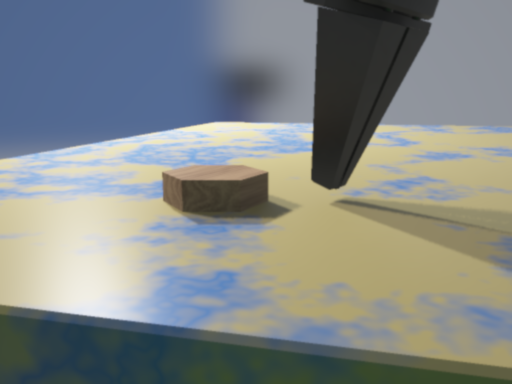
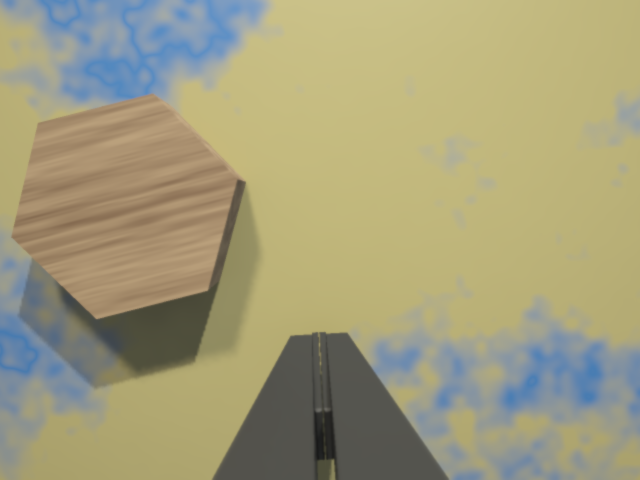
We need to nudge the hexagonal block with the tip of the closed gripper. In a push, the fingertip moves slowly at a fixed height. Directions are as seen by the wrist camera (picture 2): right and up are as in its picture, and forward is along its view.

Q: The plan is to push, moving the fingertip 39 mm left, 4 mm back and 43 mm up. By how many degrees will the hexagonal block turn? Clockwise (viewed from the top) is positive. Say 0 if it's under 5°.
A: -15
